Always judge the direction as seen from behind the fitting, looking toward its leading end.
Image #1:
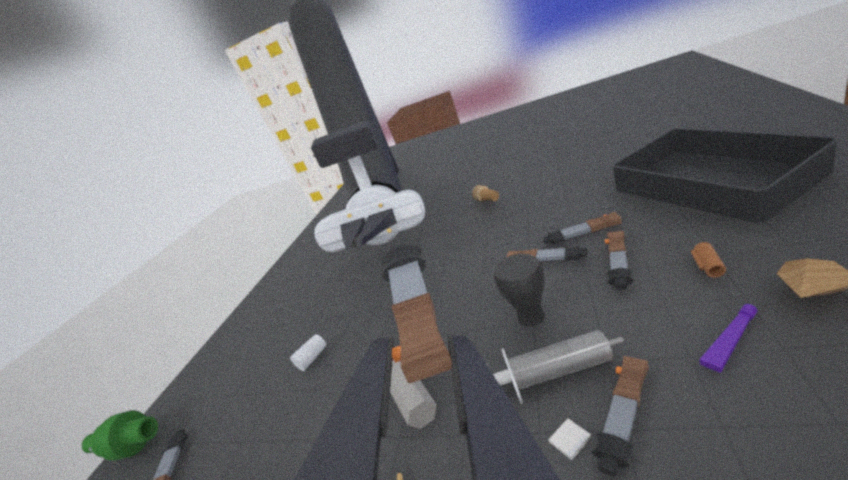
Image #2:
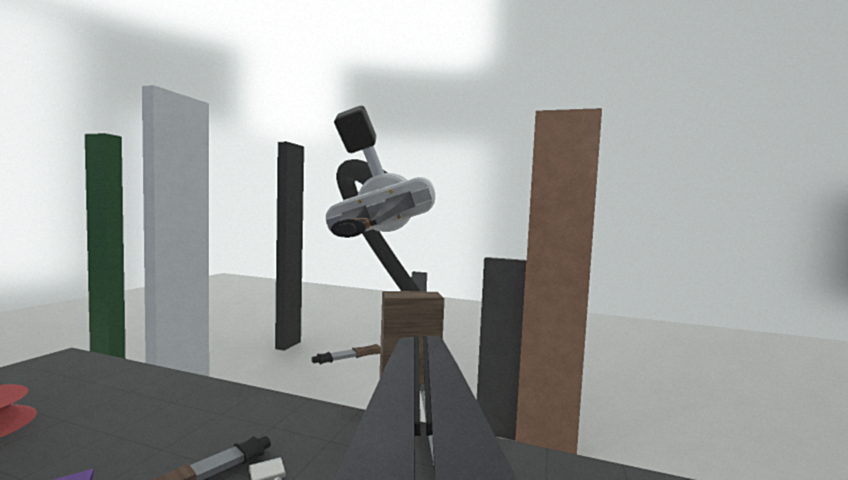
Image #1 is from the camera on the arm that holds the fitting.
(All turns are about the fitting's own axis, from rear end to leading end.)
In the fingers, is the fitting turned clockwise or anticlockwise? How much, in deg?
anticlockwise, 15.6°
